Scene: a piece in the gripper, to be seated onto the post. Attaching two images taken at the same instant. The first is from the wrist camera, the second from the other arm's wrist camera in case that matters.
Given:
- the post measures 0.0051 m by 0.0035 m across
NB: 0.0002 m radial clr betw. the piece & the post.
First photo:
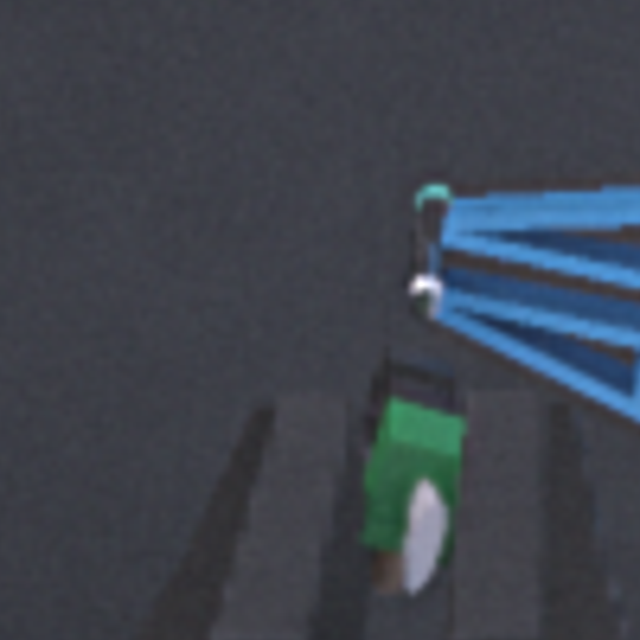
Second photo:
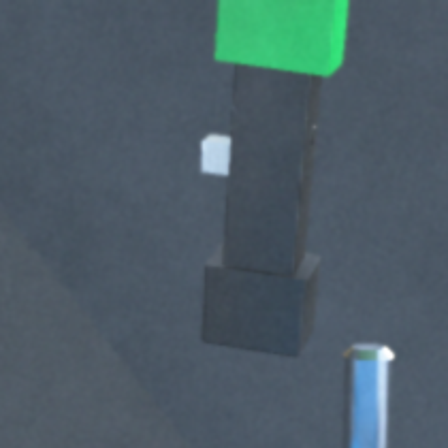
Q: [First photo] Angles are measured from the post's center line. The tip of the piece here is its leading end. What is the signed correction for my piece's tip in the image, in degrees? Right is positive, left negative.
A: 3°

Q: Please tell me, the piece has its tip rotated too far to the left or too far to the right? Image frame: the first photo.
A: Too far to the left.

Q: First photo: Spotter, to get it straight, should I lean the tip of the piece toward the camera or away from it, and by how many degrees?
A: Toward the camera, 5°

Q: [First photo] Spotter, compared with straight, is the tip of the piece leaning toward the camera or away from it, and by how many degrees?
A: Away from the camera, 5°

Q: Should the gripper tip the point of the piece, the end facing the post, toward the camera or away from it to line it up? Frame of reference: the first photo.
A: Toward the camera

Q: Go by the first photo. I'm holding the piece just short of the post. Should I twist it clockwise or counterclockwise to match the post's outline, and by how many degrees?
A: Counterclockwise, 6 degrees.

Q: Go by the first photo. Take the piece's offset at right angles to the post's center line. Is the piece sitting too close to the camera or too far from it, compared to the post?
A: Too far

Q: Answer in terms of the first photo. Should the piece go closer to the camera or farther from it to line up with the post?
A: Closer

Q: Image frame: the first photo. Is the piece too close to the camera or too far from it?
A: Too far

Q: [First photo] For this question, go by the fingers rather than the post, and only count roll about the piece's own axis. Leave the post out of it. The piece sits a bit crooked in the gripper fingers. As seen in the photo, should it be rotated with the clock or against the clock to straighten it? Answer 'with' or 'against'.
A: against

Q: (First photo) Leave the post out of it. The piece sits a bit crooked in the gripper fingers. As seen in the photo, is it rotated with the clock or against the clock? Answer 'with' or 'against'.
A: with

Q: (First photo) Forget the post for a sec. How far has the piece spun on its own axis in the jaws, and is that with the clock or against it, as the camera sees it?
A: 19 degrees with the clock
